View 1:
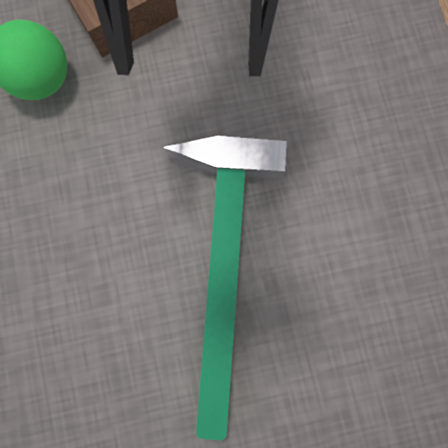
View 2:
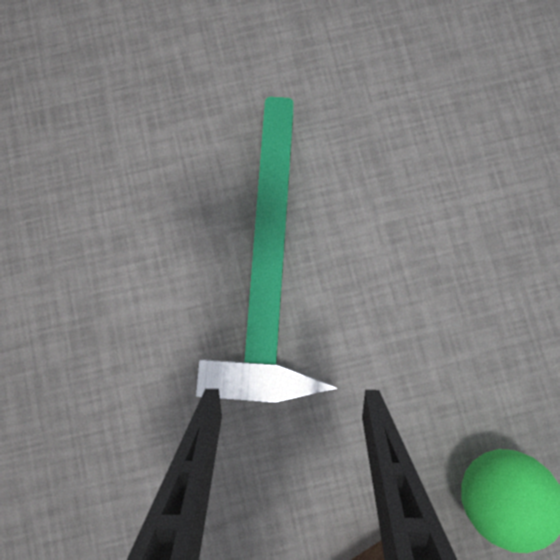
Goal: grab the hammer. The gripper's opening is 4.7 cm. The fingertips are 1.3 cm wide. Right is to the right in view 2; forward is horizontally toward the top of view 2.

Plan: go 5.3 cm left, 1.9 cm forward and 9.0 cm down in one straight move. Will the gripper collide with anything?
No
